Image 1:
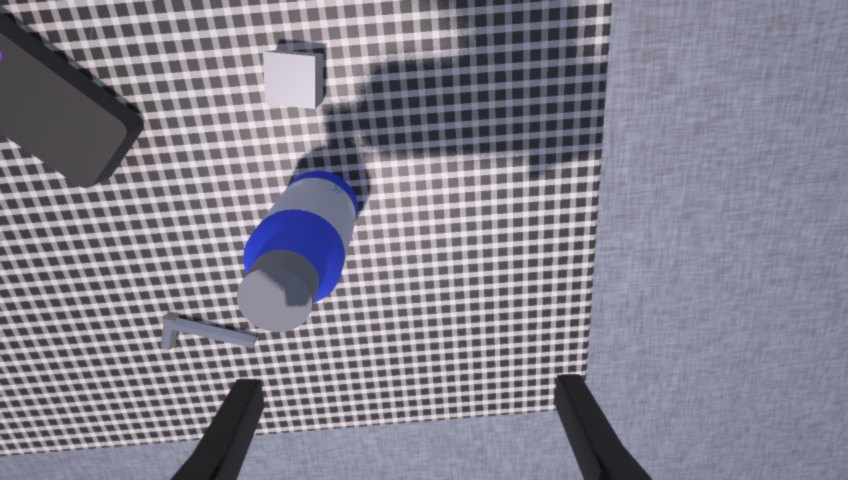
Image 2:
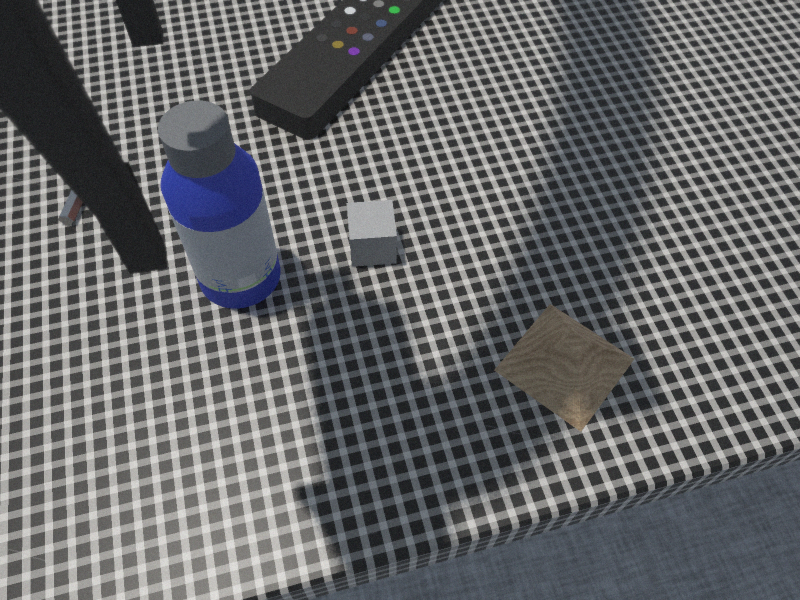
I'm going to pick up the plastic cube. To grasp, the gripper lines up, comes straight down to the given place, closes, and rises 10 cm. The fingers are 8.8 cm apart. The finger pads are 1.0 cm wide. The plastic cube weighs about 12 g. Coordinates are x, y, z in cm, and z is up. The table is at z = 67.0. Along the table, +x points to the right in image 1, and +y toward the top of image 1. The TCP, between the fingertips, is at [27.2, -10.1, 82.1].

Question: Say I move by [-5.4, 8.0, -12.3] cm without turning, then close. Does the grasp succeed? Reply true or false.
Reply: false

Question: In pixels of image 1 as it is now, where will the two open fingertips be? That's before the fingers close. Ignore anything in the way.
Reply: [195, 74] and [386, 75]
